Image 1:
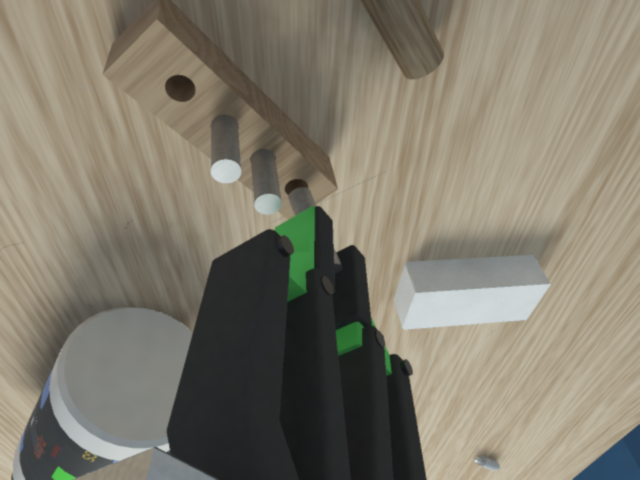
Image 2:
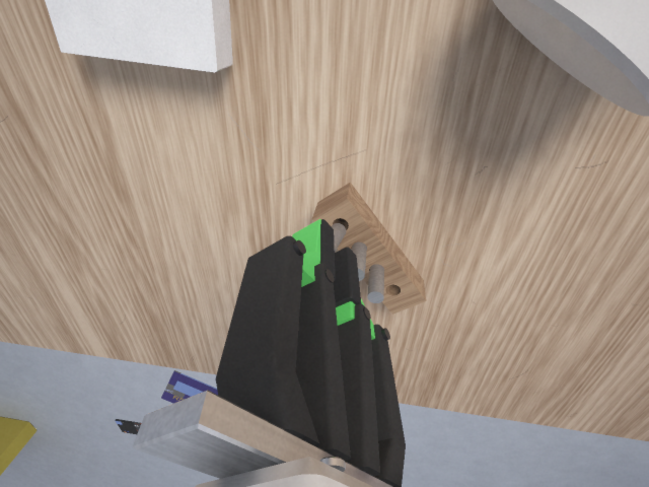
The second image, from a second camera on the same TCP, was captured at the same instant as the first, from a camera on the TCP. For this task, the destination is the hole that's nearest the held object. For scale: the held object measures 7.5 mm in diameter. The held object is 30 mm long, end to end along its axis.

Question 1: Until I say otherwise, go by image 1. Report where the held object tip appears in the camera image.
[299, 195]

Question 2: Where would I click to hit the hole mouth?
[296, 188]

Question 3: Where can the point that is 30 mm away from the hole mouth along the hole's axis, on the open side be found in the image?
[308, 257]

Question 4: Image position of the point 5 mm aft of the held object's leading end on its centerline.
[304, 207]

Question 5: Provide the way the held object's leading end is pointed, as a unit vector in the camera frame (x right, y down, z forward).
[-0.31, -0.77, 0.56]

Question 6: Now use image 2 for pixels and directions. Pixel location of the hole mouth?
[340, 225]

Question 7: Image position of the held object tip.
[338, 230]

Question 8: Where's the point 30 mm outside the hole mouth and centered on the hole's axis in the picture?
[332, 264]

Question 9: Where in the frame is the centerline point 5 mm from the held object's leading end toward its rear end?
[335, 235]

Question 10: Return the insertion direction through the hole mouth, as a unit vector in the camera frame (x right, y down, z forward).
[0.15, -0.57, 0.81]

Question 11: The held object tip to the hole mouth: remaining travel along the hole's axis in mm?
4.2 mm

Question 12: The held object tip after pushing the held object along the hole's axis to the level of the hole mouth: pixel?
[339, 225]

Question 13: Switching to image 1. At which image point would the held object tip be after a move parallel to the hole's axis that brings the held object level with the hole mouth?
[298, 187]

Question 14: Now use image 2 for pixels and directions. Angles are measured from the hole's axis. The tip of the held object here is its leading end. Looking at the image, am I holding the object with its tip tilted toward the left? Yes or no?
No

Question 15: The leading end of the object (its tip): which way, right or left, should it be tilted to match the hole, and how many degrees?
Left, 10°

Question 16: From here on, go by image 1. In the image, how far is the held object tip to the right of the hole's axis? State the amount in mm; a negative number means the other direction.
0.5

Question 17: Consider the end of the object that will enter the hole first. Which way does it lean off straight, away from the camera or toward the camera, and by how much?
Toward the camera, 7°
